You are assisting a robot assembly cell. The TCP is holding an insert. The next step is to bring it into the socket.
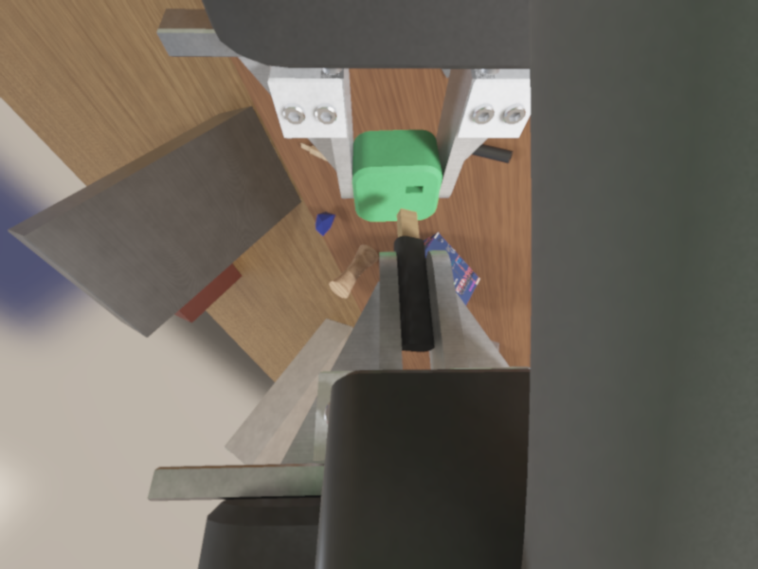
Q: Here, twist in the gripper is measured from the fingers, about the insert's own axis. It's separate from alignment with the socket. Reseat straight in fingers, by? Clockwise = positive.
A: -22.0°

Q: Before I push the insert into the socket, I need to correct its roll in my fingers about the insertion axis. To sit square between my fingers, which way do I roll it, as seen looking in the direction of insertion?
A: Counterclockwise

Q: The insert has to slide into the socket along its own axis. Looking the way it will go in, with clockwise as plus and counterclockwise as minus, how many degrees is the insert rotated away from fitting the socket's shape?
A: +22.0°

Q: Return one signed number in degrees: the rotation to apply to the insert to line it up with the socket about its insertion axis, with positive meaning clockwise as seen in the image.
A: -22.0

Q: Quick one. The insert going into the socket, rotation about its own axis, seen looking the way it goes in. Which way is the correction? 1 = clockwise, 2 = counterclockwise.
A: 2

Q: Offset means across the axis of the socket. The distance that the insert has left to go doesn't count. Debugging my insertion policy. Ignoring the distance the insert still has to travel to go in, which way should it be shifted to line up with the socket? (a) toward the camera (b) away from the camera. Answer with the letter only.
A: b

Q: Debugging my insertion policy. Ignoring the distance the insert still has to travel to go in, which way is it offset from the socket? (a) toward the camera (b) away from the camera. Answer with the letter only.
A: a

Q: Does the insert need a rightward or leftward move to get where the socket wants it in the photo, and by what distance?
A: Rightward, 3 mm
